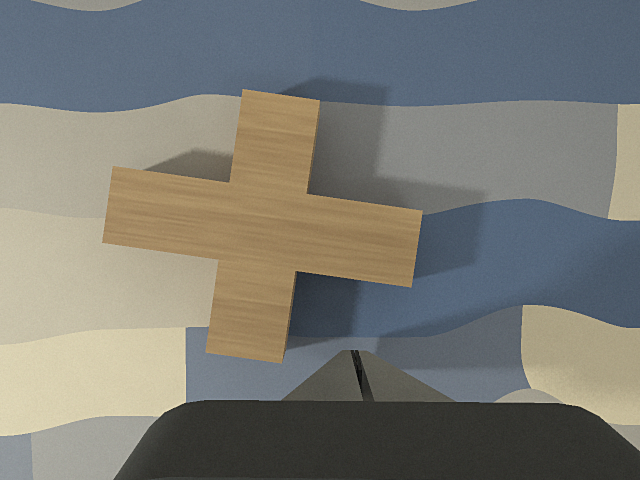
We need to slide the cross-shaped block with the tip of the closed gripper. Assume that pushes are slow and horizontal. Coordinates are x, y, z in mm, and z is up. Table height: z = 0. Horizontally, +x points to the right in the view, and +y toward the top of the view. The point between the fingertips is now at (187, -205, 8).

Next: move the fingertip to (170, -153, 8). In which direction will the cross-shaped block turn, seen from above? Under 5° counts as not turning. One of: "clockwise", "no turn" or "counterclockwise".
counterclockwise
